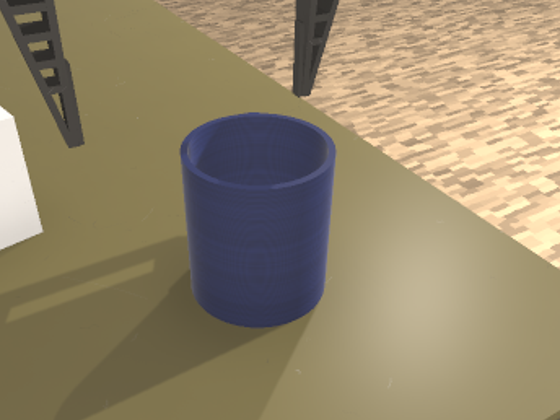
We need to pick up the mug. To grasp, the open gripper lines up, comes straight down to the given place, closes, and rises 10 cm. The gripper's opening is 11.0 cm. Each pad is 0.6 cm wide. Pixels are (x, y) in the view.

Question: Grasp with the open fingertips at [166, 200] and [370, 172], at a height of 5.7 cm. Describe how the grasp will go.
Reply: It's held firmly, and lifts cleanly.
